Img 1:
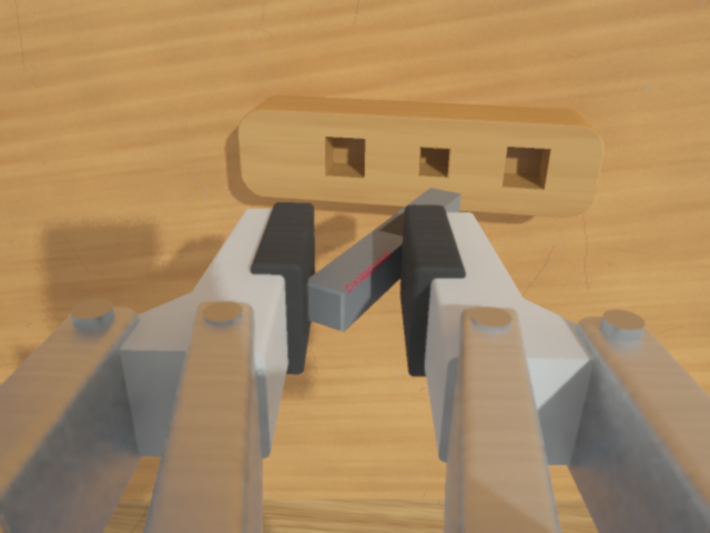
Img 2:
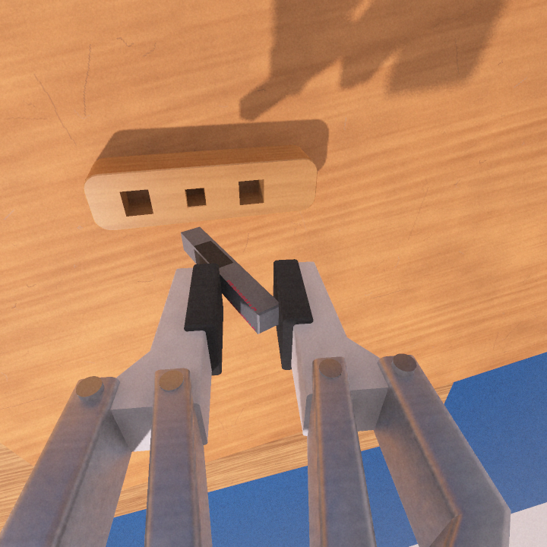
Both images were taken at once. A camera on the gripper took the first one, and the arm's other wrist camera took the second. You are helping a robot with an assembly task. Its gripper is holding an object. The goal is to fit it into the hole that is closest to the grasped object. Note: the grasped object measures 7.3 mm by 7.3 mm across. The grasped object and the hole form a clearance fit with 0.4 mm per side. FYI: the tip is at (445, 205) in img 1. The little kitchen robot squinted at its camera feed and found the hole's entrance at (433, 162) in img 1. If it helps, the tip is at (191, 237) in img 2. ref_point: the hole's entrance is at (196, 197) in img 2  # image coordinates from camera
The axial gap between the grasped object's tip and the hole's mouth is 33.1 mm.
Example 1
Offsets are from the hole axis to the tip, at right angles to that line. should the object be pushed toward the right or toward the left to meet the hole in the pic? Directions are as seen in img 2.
toward the right
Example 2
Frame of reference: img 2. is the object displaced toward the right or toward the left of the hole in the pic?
toward the left
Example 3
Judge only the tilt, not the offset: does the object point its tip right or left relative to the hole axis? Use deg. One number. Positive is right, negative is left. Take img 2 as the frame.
-21
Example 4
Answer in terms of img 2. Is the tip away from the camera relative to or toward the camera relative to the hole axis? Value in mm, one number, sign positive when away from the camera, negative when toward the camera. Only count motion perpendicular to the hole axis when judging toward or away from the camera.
0.5
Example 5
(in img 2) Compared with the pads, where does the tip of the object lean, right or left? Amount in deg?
left, 29°
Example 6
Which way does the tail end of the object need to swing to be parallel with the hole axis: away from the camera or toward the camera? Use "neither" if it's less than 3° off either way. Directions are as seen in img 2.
neither
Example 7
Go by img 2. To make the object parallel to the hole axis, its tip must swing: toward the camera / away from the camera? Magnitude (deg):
toward, 1°
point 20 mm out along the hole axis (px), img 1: (430, 186)
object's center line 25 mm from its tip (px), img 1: (396, 246)
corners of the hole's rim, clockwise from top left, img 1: (420, 147), (450, 149), (447, 177), (418, 176)
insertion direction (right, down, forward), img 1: [0.15, -0.44, 0.88]
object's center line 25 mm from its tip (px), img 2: (223, 271)
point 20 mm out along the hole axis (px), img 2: (199, 218)
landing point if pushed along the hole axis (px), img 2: (187, 199)
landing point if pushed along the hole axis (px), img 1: (447, 162)
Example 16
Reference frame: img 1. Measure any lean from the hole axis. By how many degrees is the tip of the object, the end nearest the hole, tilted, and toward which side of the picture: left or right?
21° to the right
